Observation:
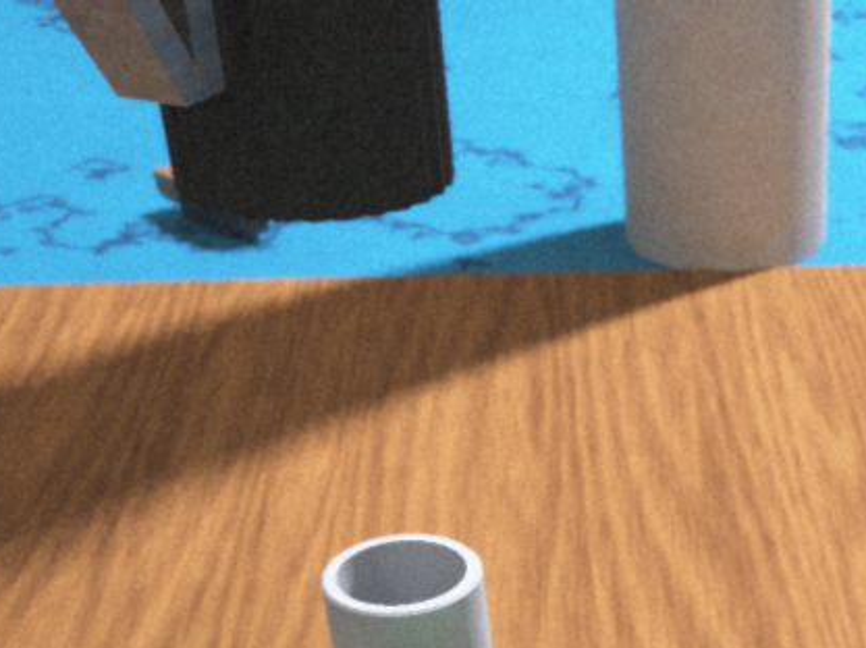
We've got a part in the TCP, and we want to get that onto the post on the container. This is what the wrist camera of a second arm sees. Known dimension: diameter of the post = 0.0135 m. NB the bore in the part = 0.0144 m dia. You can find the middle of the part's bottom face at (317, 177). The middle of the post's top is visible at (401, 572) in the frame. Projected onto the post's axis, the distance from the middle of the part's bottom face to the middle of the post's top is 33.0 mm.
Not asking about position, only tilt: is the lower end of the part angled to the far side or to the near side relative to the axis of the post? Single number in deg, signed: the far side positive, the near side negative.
0
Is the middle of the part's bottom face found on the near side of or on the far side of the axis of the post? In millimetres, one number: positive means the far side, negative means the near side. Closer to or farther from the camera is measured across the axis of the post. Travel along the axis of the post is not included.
2.6
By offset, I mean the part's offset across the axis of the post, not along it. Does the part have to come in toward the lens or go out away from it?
in
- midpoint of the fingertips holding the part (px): (279, 42)
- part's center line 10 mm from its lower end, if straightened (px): (294, 36)
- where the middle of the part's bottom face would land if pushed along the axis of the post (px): (380, 559)
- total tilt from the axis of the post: 1°
